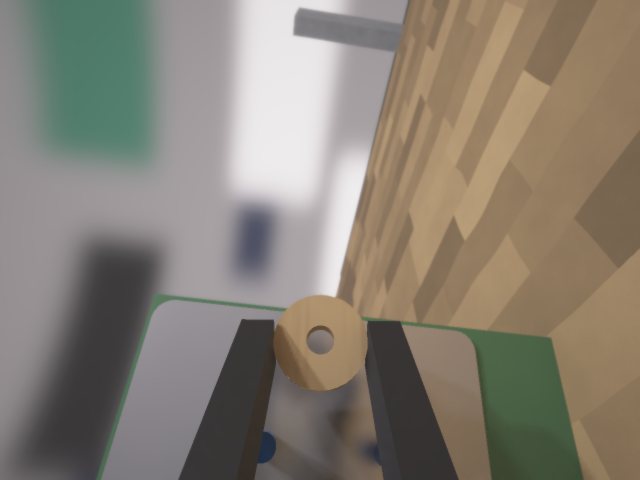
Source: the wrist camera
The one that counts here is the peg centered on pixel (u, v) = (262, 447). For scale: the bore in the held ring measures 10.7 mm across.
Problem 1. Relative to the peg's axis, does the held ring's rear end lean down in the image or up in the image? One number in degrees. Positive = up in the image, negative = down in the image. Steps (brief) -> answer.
Leading end at [320, 343]
10 mm back along its center line: [320, 338]
If it were straight, that would be at [323, 338]
The difference has a component of 0.1 px up in the image
At about 2.78 px/mm, that's 0.1 / 2.78 = 0.0 mm
Its rear end leans asin(0.0 / 10) = 0° that way
Final answer: 0
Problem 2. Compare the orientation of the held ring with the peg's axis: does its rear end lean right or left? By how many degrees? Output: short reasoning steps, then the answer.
Leading end at [320, 343]
10 mm back along its center line: [320, 338]
If it were straight, that would be at [323, 338]
The difference has a component of 3.1 px left
At about 2.72 px/mm, that's 3.1 / 2.72 = 1.1 mm
Its rear end leans asin(1.1 / 10) = 6° that way, so its leading end points right
Final answer: 6° left
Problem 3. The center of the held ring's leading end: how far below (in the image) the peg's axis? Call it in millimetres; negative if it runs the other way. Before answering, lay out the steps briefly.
Leading end at [320, 343], peg at [262, 447]
Gap along the axis ≈ 3.4 mm
Pushed straight on, it lands at [319, 345]
Its miss has a component of 102.0 px up in the image
Scale that way ≈ 2.91 px/mm
Offset = 102.0 / 2.91 = 35.1 mm
Final answer: -35.1
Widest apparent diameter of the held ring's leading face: 92 px
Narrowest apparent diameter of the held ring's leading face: 89 px
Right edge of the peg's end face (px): [276, 447]
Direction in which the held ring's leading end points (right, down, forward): [0.00, 0.47, 0.88]
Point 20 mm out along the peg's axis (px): [260, 451]
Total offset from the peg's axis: 40.3 mm
